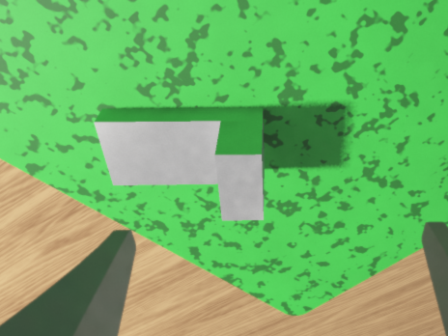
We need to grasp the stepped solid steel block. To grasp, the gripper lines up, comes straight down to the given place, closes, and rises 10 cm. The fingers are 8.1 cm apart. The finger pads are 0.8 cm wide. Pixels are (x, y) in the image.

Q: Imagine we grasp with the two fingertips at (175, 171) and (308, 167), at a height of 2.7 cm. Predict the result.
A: It's held firmly, and lifts cleanly.
